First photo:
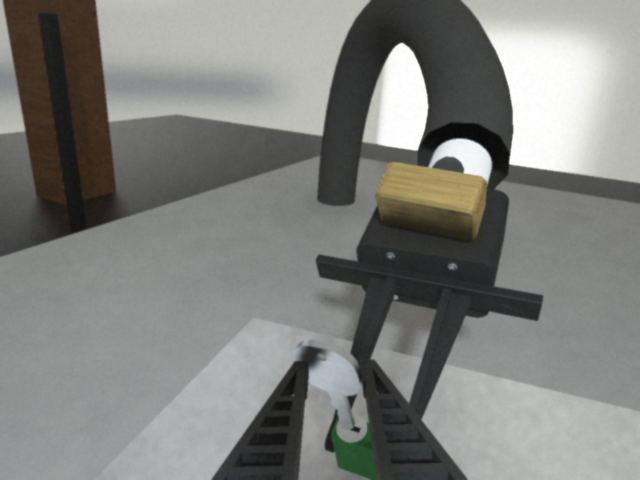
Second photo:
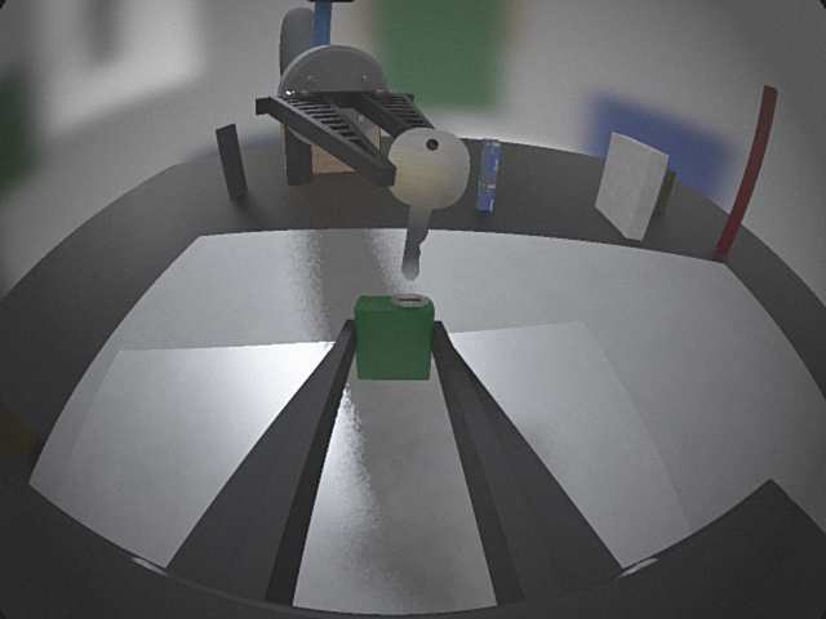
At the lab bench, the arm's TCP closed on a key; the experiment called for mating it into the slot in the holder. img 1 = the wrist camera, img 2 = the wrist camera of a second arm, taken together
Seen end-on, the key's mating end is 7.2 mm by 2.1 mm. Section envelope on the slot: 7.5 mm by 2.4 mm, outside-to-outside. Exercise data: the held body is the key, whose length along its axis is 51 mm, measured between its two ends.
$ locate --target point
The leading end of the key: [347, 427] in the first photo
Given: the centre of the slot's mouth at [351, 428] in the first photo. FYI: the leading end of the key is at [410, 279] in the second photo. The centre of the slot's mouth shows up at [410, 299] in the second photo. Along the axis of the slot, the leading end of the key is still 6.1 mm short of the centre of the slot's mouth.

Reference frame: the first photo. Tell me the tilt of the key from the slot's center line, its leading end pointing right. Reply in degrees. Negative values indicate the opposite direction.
5.8
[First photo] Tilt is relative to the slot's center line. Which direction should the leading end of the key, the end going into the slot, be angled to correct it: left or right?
left
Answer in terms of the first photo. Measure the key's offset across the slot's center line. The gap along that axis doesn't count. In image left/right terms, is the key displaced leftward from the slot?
Yes
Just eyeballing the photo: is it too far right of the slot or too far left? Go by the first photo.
It's too far left.
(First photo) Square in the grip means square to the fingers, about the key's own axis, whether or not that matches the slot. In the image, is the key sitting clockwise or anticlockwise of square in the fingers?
clockwise
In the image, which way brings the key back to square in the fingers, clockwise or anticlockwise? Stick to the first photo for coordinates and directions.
anticlockwise
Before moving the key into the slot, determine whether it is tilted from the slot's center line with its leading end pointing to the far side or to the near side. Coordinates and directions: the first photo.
near side
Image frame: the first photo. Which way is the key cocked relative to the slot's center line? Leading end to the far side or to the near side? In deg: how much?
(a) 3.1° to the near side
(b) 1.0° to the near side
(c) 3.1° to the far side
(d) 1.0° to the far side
a
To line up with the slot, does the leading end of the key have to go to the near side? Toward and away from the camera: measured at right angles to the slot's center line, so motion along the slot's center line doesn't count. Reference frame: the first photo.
no
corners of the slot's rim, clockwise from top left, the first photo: [344, 423], [360, 428], [359, 433], [342, 427]
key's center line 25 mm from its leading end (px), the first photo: [335, 389]
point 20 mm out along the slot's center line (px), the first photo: [347, 400]
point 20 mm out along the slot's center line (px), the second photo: [412, 241]
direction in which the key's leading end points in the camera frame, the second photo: [-0.15, 0.92, 0.37]
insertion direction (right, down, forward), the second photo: [-0.04, 0.93, 0.38]
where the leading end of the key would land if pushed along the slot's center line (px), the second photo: [409, 296]
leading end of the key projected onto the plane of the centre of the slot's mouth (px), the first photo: [348, 435]
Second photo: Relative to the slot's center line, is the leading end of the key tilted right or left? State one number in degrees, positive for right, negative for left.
-6.5
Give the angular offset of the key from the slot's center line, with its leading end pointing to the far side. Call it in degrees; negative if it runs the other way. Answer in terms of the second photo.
-0.4
